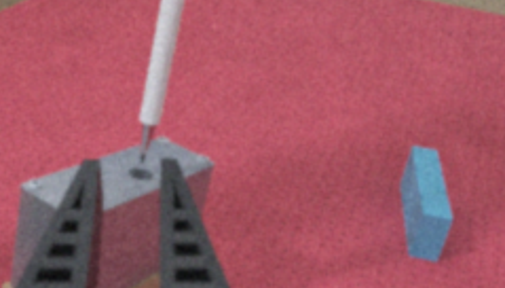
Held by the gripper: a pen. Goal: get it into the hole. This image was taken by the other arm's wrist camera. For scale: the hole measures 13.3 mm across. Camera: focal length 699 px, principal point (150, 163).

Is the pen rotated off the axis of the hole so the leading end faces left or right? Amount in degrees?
0 degrees
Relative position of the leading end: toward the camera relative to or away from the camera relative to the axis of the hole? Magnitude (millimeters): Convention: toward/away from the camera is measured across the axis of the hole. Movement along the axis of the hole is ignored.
Hard to tell from this view: probably between 6 mm toward and 5 mm away. A closer look or another angle would help.
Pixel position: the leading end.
(141, 163)
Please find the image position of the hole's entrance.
(141, 174)
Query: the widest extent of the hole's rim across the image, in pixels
26
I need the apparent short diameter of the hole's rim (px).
11
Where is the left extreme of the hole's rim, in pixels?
(128, 171)
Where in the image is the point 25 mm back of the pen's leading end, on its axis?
(150, 117)
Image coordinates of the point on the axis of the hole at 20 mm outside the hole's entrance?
(148, 137)
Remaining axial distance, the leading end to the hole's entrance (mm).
5 mm
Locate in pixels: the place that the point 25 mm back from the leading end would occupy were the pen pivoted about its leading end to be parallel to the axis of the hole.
(150, 117)
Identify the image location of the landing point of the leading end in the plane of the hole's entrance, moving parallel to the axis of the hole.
(139, 173)
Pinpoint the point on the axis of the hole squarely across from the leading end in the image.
(143, 164)
